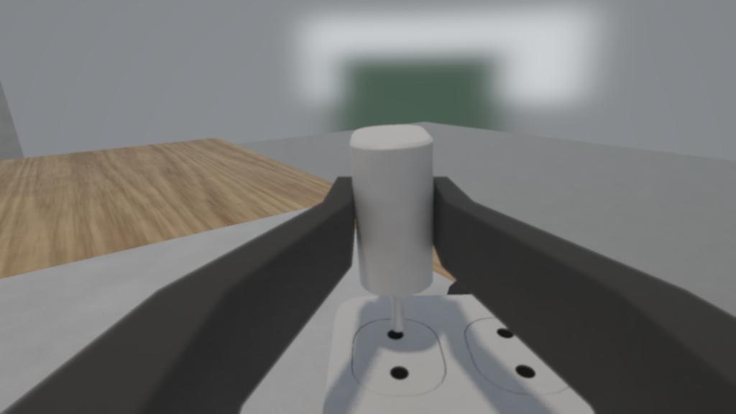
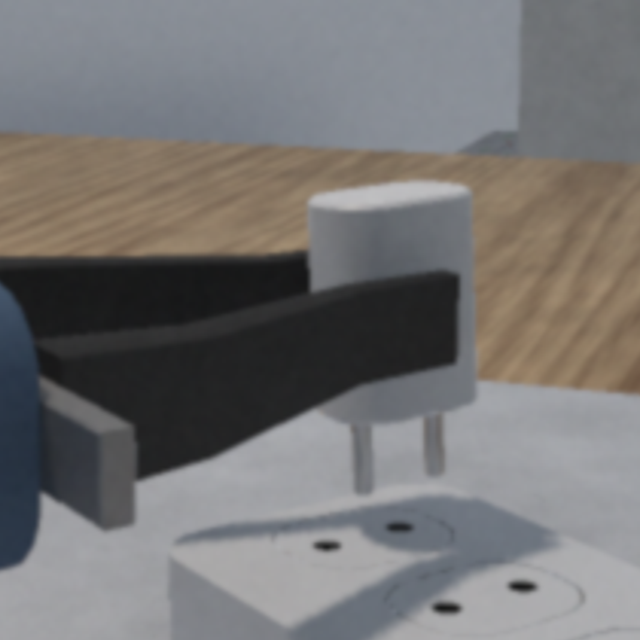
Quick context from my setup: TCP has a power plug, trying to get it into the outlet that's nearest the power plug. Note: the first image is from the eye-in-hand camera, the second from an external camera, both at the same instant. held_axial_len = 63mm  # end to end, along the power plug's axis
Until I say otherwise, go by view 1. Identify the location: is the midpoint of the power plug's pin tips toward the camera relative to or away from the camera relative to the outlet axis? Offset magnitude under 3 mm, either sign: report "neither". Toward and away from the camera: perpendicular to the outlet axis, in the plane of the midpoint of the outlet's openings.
away

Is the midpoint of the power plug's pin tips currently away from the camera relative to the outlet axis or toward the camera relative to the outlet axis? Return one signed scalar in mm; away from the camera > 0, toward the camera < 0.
9.2

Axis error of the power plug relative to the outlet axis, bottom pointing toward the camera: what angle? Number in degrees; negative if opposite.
-1

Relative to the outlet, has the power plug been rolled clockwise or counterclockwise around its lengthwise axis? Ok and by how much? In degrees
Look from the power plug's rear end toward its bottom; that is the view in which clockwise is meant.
0°

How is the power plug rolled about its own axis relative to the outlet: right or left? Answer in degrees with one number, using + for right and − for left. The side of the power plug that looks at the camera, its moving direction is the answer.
0
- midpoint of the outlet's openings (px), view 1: (397, 352)
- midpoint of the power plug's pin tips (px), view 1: (396, 311)
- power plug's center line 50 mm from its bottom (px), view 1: (391, 175)
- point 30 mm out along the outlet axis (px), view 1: (398, 273)
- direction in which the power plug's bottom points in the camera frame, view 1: [0.06, 0.94, 0.35]
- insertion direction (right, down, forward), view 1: [0.01, 0.94, 0.33]
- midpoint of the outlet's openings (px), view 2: (364, 536)
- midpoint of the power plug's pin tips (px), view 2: (399, 483)
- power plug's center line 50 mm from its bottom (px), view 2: (392, 253)
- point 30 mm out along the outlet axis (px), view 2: (364, 399)
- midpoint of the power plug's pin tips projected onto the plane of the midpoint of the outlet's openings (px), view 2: (399, 528)
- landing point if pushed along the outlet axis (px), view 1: (396, 334)
